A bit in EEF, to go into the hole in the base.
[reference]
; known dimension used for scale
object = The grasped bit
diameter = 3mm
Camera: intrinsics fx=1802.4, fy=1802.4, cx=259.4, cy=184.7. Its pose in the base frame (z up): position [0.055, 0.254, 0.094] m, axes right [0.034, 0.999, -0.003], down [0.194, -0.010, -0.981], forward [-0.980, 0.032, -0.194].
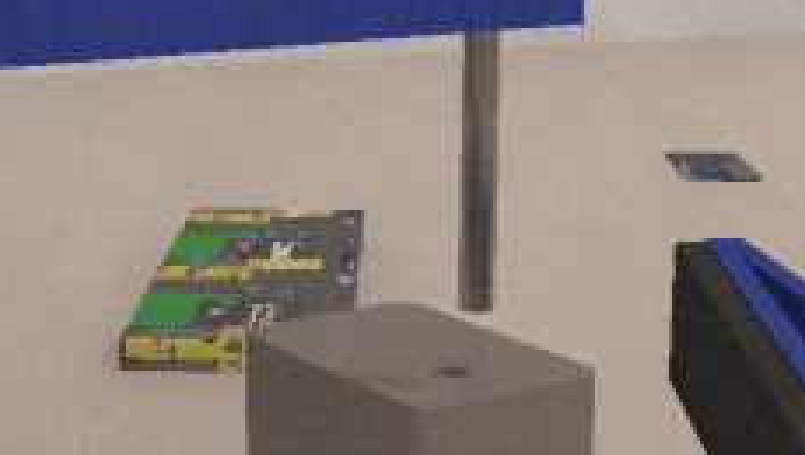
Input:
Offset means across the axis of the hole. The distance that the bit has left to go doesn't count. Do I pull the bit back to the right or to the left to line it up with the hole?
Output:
left

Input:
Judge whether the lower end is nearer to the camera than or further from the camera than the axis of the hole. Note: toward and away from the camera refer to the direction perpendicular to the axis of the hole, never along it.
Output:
nearer

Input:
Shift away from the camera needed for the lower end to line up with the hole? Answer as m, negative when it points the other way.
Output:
0.0046

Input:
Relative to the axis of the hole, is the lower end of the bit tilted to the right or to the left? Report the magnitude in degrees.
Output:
0°

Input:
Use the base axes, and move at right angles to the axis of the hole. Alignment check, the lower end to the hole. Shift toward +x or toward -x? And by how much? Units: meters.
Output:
-x, 0.0049 m

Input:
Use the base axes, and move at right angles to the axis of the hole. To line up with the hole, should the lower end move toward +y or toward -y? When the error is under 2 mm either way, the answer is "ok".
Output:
ok

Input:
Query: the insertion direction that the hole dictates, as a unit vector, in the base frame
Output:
[0.00, 0.00, -1.00]

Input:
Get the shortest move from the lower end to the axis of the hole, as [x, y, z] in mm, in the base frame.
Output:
[-4.9, -1.4, 0.0]
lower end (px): x=476, y=309
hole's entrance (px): x=449, y=371
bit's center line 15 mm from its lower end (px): x=480, y=129
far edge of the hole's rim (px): x=450, y=365
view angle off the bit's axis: 75°
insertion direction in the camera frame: [0.00, 0.98, 0.19]
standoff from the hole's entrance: 0.0067 m
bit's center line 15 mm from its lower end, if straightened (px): x=480, y=129
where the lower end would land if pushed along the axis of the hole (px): x=474, y=388
